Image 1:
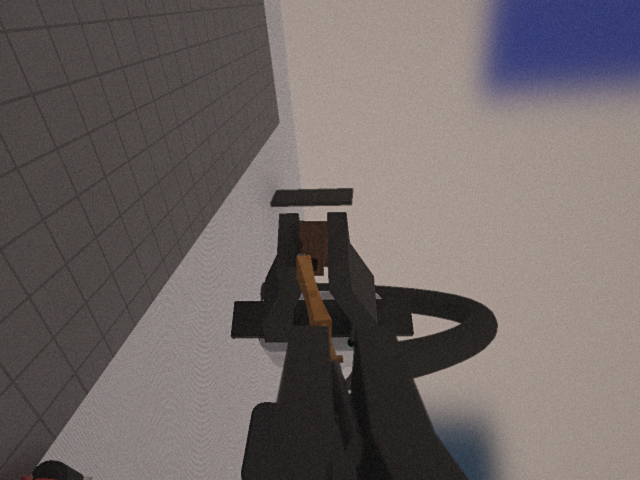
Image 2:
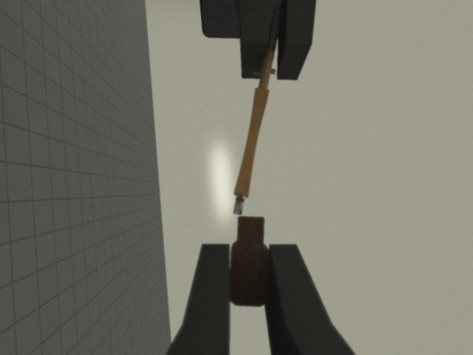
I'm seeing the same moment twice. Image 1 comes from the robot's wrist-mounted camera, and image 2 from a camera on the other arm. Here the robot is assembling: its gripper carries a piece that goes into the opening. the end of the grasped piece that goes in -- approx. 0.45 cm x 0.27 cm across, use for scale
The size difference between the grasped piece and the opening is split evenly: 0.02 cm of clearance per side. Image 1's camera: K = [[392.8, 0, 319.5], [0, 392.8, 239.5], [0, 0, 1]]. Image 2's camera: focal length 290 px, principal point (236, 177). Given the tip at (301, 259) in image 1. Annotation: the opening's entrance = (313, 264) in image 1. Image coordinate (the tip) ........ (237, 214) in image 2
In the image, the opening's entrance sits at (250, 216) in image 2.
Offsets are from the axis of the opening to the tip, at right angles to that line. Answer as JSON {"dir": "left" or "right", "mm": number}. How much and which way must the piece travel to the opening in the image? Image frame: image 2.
{"dir": "right", "mm": 4.0}
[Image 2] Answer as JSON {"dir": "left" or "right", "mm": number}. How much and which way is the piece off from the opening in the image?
{"dir": "left", "mm": 4.0}
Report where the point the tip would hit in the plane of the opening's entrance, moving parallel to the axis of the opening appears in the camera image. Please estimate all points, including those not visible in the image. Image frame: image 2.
(237, 215)
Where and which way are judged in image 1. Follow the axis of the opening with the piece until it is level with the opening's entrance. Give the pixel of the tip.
(301, 258)
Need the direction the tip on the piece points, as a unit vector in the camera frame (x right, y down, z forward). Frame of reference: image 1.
[-0.18, -0.43, 0.89]
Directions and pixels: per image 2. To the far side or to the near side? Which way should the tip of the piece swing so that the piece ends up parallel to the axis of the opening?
far side
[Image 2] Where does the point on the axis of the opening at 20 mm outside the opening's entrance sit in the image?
(253, 149)
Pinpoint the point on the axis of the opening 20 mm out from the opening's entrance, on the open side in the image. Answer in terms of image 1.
(313, 300)
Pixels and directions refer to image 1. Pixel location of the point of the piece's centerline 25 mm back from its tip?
(313, 302)
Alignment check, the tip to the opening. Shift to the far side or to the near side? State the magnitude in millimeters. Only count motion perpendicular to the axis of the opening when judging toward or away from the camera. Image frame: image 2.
near side, 2.3 mm
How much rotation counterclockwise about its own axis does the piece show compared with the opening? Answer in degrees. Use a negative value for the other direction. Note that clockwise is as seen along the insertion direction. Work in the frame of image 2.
0.0
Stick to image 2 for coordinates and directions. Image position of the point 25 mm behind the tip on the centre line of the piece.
(253, 136)
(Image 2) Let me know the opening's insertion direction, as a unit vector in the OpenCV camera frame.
[-0.04, 0.99, -0.13]
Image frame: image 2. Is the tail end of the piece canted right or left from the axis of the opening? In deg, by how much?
right, 9.1°
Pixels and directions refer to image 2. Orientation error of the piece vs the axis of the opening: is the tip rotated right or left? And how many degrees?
left, 9.1°
